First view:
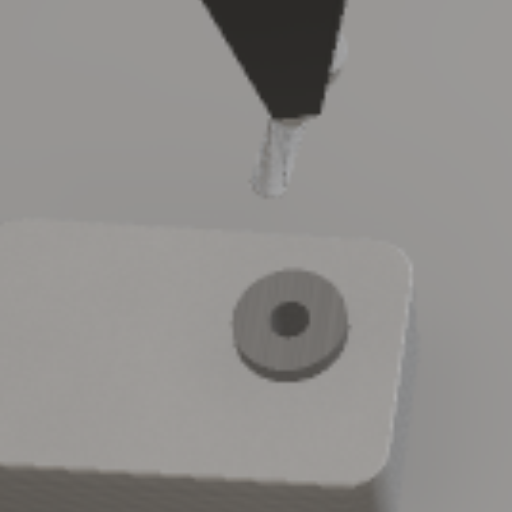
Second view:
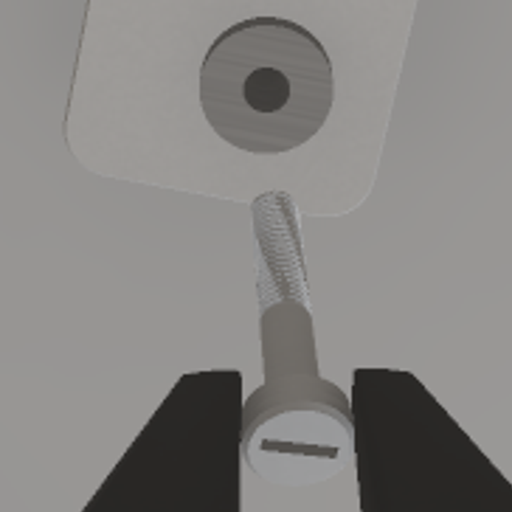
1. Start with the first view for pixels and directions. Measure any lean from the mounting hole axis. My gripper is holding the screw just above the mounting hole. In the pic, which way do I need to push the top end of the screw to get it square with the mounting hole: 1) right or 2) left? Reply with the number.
2
